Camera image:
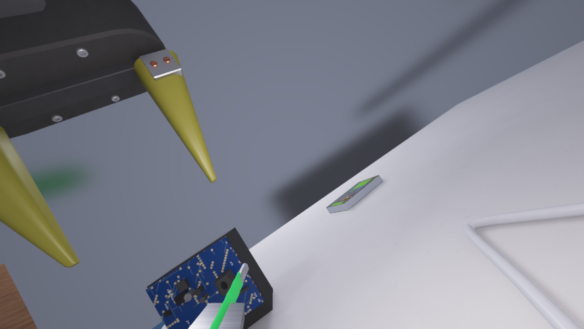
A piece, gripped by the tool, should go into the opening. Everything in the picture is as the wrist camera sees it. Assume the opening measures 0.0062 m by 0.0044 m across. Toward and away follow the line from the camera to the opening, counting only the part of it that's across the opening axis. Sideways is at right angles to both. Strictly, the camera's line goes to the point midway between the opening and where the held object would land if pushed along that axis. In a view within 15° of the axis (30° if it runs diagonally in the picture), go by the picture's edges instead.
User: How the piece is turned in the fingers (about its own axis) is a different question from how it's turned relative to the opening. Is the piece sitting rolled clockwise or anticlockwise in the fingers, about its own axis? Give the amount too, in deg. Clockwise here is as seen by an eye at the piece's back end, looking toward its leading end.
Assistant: Hard to tell from this view: somewhere between 8.0° clockwise and 23.0° anticlockwise. I'd look again from closer, or from another side.

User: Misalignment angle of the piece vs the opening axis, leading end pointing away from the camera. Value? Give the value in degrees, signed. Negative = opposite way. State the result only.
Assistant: -9.4

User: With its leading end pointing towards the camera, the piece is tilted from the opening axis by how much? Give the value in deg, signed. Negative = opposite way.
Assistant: 9.4

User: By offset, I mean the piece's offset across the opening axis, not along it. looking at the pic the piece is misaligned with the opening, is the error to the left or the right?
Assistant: to the right

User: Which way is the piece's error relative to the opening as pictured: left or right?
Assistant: Right

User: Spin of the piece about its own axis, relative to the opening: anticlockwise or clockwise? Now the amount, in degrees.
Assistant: Unclear from this view: somewhere between 23.0° clockwise and 8.0° anticlockwise. I'd look again from closer, or from another side.

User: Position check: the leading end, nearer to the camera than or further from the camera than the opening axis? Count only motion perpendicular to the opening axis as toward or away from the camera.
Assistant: nearer

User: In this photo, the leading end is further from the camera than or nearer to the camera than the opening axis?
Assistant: nearer

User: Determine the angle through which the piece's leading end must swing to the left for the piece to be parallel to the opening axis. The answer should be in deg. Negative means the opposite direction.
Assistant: 0.5
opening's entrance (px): (223, 285)
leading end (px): (245, 267)
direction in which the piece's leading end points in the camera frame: [0.00, 0.00, 1.00]
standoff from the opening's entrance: 21.4 mm
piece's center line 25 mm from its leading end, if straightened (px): (239, 282)
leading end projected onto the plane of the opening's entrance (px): (249, 258)
